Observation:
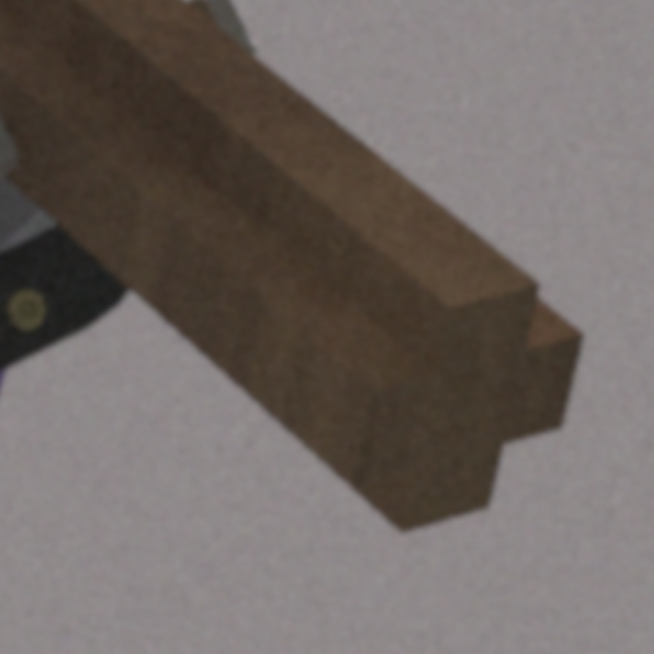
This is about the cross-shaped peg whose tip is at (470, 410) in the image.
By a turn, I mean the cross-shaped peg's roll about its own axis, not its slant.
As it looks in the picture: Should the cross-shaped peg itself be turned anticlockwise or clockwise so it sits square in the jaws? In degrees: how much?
15 deg anticlockwise

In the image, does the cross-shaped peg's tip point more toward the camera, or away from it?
toward

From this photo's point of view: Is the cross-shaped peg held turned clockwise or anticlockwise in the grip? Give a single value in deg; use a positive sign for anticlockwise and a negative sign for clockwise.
-15
